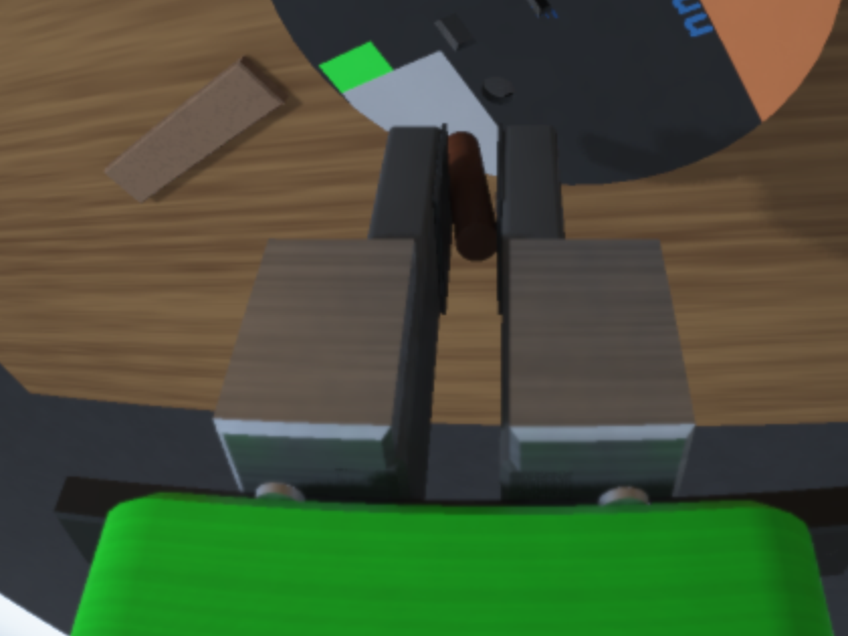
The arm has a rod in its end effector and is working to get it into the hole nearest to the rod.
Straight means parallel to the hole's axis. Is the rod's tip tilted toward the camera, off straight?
No.

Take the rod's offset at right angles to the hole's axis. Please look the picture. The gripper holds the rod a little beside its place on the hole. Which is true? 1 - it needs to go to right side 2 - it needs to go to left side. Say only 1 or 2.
1

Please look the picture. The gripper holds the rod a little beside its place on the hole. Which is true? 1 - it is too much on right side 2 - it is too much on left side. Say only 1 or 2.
2

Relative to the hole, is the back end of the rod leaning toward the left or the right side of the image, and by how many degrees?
Toward the right side, 12 degrees
